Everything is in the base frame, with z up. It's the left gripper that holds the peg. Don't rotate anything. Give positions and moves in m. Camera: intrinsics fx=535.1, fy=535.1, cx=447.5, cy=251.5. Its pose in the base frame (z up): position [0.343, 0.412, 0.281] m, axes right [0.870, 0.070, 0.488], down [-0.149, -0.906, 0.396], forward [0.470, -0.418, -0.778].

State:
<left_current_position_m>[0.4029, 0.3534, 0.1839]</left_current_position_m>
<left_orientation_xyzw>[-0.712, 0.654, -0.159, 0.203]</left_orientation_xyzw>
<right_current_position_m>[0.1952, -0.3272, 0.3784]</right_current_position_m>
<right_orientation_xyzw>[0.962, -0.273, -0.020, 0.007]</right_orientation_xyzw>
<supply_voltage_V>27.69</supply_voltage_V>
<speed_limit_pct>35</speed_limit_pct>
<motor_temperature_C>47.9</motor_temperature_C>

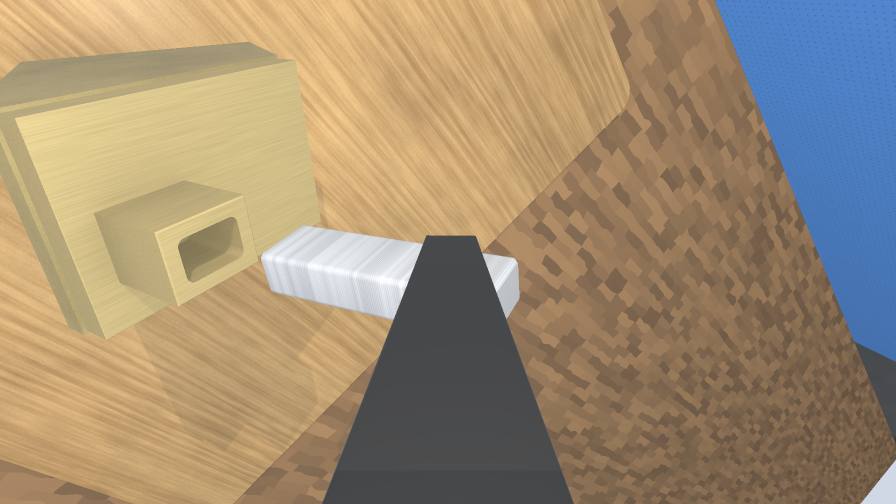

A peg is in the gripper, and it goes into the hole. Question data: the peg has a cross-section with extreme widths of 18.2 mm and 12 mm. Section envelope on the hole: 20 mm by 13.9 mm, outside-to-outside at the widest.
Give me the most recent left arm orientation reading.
[-0.712, 0.654, -0.159, 0.203]

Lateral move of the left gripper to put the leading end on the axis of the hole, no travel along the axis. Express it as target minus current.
[-0.0031, -0.0022, 0.0019]

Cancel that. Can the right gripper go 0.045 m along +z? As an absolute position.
[0.1952, -0.3272, 0.4234]
